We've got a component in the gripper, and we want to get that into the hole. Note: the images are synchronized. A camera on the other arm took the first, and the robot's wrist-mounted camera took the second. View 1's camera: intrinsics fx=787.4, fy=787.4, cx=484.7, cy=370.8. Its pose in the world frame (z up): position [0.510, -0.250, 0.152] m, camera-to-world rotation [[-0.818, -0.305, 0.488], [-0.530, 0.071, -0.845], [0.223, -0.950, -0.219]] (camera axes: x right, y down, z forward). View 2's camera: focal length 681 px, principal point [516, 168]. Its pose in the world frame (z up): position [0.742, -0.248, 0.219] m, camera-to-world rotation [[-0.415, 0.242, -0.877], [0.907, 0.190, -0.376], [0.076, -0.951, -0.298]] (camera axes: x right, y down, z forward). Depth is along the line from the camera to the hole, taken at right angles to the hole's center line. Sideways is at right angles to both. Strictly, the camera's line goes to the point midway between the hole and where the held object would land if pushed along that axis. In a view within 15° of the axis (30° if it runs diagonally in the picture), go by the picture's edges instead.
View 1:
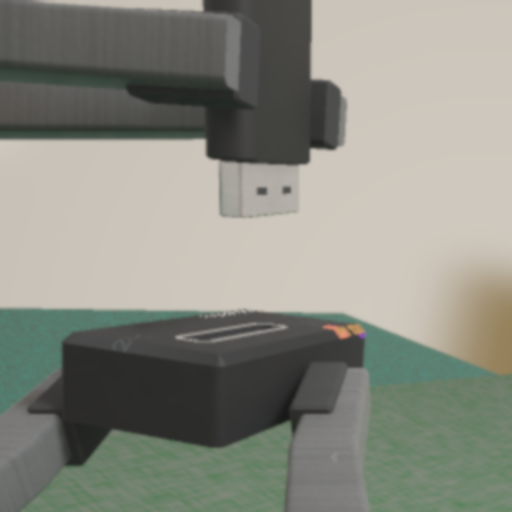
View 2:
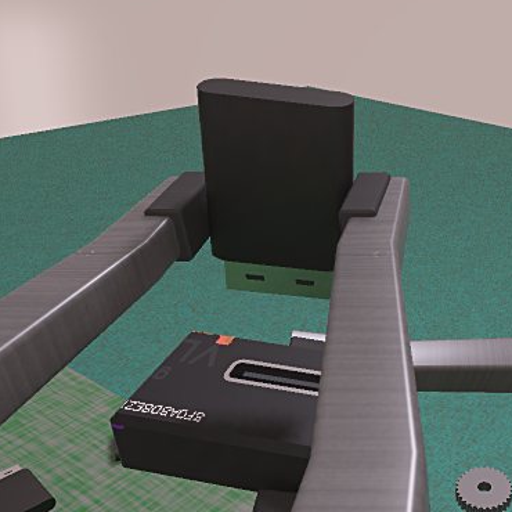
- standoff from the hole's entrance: 23 mm
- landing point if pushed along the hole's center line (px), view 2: [292, 364]
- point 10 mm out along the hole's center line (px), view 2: [279, 346]
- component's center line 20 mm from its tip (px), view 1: [262, 103]
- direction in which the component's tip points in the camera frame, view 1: [-0.07, 0.97, 0.25]
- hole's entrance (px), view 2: [283, 377]
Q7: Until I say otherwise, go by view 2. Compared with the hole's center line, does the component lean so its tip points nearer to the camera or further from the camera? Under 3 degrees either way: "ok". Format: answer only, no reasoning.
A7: ok
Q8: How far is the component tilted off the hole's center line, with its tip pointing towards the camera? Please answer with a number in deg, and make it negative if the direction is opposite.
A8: -2
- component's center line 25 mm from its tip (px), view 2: [280, 199]
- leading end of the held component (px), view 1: [262, 213]
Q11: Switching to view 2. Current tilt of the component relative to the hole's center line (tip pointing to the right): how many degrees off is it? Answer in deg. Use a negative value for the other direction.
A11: -3
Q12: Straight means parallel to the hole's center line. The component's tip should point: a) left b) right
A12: b
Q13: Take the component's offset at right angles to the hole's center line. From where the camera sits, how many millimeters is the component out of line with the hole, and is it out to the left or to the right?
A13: 3 mm, to the right
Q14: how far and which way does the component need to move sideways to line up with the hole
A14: 3 mm left
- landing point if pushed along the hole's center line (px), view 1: [257, 335]
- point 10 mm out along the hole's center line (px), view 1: [237, 281]
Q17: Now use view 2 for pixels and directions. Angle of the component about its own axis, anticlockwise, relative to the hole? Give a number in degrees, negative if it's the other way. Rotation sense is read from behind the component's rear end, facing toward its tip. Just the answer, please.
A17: 9
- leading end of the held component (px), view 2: [283, 289]
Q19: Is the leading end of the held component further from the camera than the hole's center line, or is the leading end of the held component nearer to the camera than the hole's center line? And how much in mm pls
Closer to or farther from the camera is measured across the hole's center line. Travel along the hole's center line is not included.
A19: 4 mm further
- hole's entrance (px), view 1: [235, 332]
